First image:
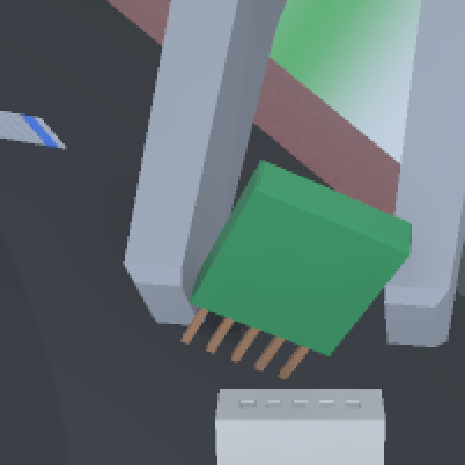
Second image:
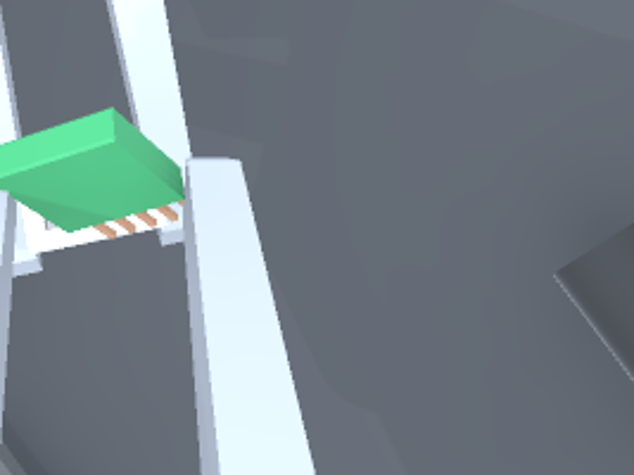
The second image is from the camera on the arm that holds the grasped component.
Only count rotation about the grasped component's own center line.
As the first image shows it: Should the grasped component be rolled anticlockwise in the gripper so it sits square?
no
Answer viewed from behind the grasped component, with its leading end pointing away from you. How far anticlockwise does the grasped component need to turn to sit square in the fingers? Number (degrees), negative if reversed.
-4
